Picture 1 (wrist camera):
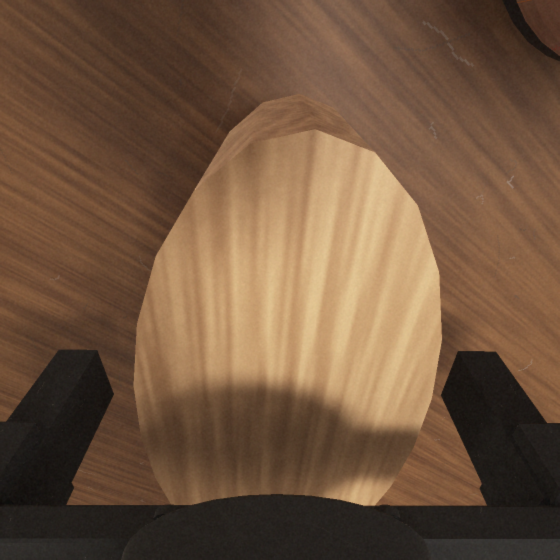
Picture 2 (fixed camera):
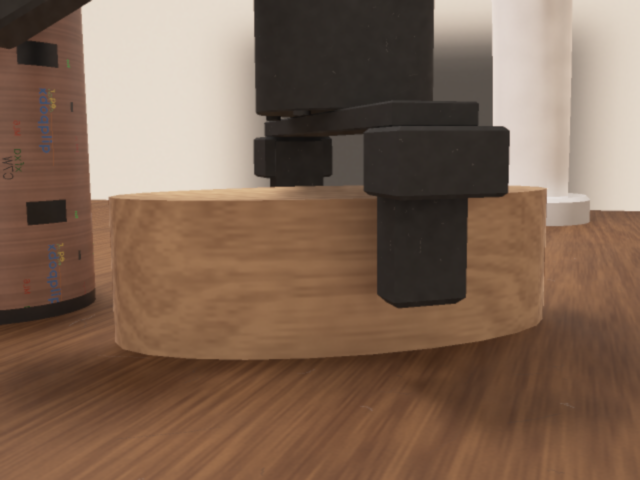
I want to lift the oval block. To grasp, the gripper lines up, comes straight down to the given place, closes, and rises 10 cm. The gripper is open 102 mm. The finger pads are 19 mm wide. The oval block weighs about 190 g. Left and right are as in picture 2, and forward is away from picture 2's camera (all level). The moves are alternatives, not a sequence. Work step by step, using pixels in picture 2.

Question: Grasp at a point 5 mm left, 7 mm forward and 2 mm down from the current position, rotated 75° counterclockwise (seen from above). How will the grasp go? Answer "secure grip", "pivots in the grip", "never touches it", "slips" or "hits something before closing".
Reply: Open fingertips: (173, 273) and (478, 268)
Their height above the table: 17 mm
Way in: a finger hits the oval block at (160, 193).
Answer: hits something before closing

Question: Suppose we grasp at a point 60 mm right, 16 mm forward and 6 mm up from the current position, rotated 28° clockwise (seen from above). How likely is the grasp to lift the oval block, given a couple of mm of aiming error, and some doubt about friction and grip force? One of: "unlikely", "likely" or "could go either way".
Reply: Open fingertips: (533, 266) and (505, 225)
Their height above the table: 25 mm
Way in: clear.
The fingers overlap it by 19 mm from their tips.
They meet a corner or a slope.
That's too steep for friction to hold.
Answer: unlikely

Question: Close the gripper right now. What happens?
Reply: Open fingertips: (300, 246) and (411, 298)
Their height above the table: 19 mm
Way in: clear.
The fingers overlap it by 24 mm from their tips.
Width at the pads: 65 mm
Once gripped, the pads press on it head-on.
Weight: about 190 g
Center of mass: (340, 259), 1 mm horizontally from the middle of where it's gripped
The pads can hold that.
Answer: It's held firmly, and lifts cleanly.

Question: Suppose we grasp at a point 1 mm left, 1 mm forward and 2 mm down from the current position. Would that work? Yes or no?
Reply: Open fingertips: (297, 250) and (405, 304)
Their height above the table: 18 mm
Way in: clear.
The fingers overlap it by 26 mm from their tips.
Width at the pads: 65 mm
Once gripped, the pads press on it head-on.
Weight: about 190 g
Center of mass: (340, 259), 0 mm horizontally from the middle of where it's gripped
The pads can hold that.
Answer: Yes

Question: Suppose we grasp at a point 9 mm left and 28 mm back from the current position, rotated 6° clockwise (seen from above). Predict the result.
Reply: Open fingertips: (286, 255) and (362, 326)
Their height above the table: 20 mm
Way in: a finger hits the oval block at (306, 187).
Answer: A finger hits the oval block on the way in.

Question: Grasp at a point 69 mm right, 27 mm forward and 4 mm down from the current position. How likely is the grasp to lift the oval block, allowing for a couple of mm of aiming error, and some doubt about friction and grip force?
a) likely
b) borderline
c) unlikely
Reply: Open fingertips: (463, 246) and (635, 292)
Their height above the table: 15 mm
Way in: clear.
The fingers overlap it by 29 mm from their tips.
They meet a corner or a slope.
That's too steep for friction to hold.
Answer: c
